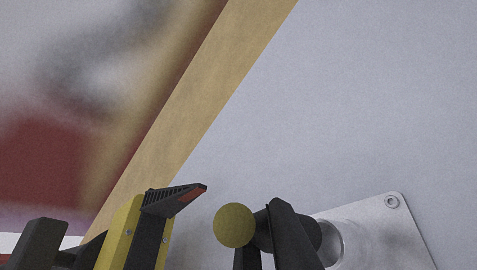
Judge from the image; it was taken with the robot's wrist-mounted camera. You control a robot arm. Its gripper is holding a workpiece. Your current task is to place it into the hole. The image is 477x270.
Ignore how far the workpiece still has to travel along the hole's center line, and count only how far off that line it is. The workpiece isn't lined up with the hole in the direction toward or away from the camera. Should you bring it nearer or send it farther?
Nearer
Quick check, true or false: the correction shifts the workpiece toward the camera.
True
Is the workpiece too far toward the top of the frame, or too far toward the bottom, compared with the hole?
Too far toward the top
